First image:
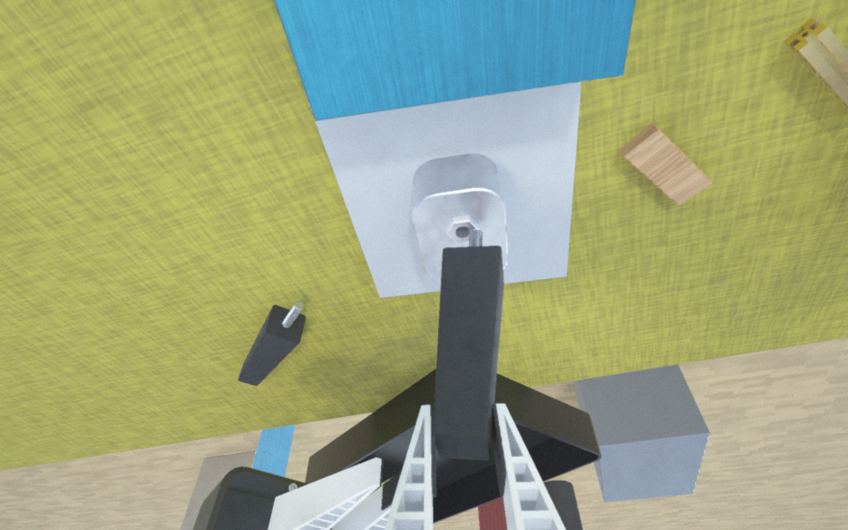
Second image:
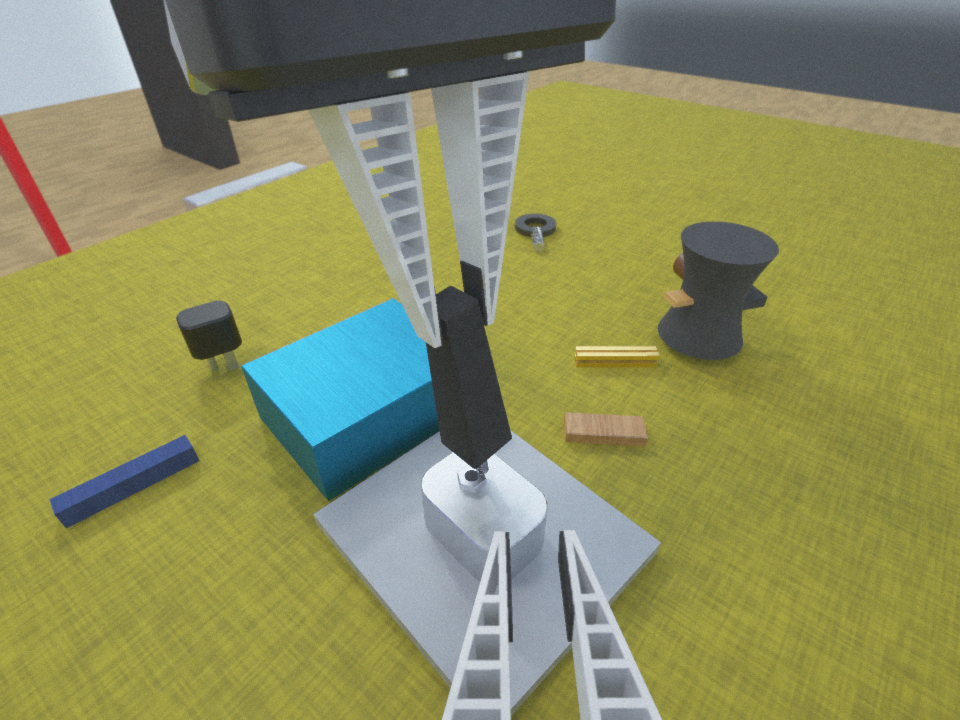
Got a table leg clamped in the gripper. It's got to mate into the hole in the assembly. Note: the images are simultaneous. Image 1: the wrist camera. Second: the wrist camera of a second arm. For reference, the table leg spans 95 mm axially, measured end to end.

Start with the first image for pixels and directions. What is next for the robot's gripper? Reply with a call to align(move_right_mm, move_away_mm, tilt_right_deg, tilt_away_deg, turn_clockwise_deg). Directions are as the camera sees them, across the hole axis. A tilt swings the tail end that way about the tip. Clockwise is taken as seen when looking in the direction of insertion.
align(-5.8, -1.0, 7, 2, 0)
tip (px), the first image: [476, 233]
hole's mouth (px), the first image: [462, 232]
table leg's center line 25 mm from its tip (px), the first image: [473, 273]
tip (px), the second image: [482, 469]
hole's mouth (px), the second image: [471, 475]
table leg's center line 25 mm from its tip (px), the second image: [475, 434]
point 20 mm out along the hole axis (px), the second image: [471, 445]
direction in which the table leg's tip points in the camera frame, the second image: [0.12, 0.73, 0.67]
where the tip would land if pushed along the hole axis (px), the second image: [482, 470]
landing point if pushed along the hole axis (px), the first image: [476, 232]
